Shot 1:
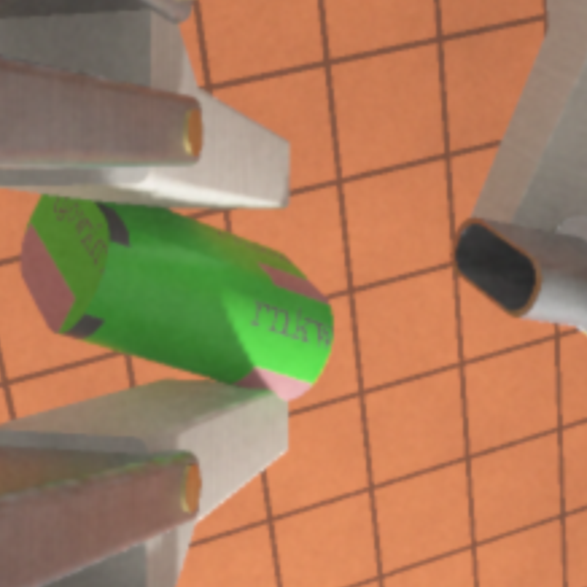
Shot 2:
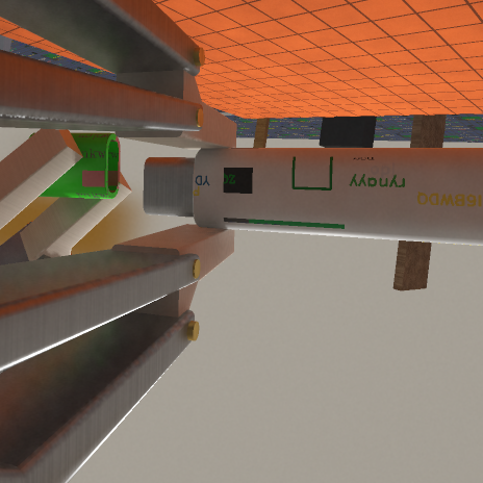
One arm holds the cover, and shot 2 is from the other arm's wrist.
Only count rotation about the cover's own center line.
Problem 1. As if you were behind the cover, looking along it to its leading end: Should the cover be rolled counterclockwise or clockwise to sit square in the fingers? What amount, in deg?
27° counterclockwise
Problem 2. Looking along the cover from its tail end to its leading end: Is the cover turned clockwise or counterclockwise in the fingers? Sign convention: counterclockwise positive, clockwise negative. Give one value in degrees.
-27
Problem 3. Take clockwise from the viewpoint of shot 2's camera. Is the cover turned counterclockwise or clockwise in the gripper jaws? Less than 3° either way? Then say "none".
counterclockwise
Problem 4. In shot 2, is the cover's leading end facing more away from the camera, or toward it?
toward
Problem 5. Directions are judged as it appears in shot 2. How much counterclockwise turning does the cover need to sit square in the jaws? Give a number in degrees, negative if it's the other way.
-27
